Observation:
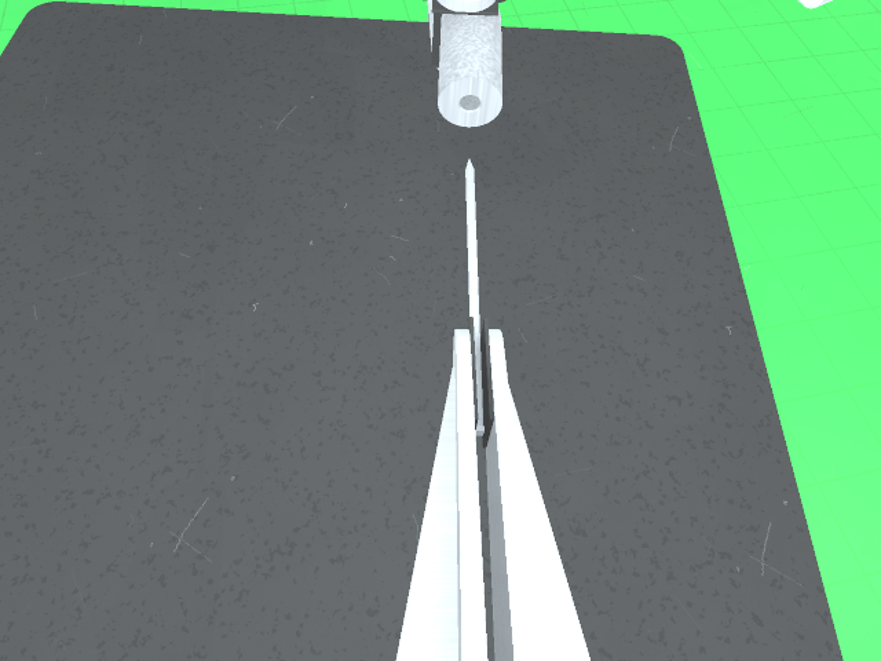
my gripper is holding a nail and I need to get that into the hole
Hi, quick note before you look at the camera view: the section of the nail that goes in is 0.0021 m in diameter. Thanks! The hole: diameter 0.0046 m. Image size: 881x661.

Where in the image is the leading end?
[469, 159]
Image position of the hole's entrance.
[470, 104]
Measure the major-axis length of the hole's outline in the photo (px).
20 px
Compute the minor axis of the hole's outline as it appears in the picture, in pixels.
15 px
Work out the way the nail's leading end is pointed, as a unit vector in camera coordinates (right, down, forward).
[-0.01, -0.92, 0.39]
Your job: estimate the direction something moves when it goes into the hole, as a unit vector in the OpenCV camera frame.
[0.03, -0.92, 0.39]
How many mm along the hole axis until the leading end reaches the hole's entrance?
6.4 mm
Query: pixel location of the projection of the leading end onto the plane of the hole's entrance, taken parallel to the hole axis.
[469, 138]
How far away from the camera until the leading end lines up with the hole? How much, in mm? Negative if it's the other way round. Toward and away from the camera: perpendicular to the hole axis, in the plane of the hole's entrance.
-11.3
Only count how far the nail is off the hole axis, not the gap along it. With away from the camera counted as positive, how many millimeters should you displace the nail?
-11.3 mm
